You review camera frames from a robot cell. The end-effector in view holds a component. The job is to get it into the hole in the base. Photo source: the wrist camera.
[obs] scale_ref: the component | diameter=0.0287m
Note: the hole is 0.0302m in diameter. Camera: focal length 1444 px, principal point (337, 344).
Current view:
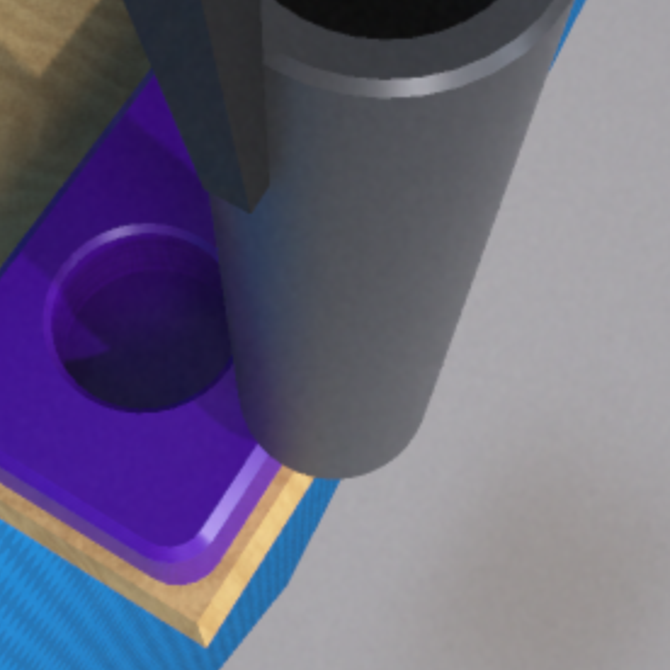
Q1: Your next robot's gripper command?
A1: Swing the component's back end 3 degrees to the far side, pivoting on its tip. Move the component 28 mm left and 18 mm to the far side. Then slide it straight in.
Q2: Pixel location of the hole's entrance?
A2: (145, 316)
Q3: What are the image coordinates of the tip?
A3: (333, 385)
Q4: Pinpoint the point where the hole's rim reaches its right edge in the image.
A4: (239, 307)
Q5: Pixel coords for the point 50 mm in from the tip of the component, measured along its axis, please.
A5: (344, 274)
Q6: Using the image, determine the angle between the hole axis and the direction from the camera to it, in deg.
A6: 22 degrees
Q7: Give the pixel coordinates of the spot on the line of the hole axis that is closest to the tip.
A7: (139, 292)
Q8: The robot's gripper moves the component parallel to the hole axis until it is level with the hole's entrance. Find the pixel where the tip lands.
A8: (331, 406)
